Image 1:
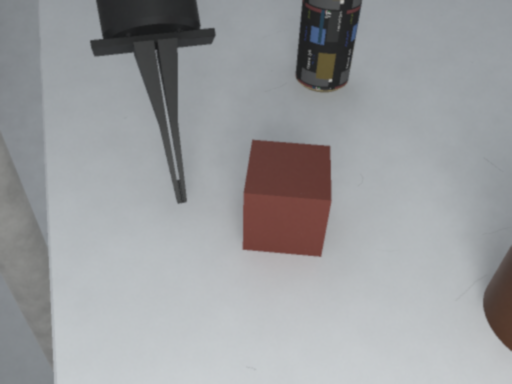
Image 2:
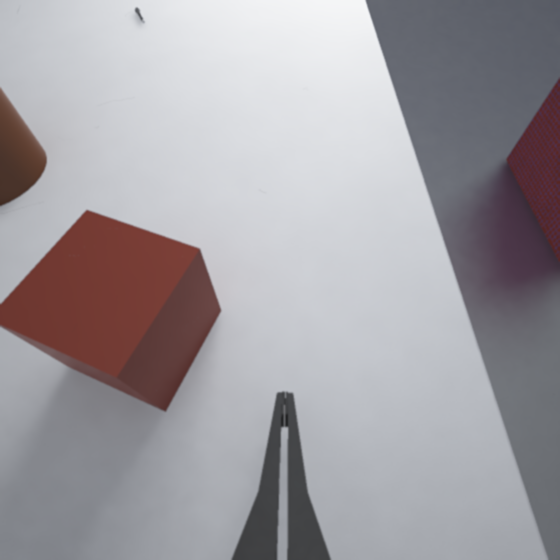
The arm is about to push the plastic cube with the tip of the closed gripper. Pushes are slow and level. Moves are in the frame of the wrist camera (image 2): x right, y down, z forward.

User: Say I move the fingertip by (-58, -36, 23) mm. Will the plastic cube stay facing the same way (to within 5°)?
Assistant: No
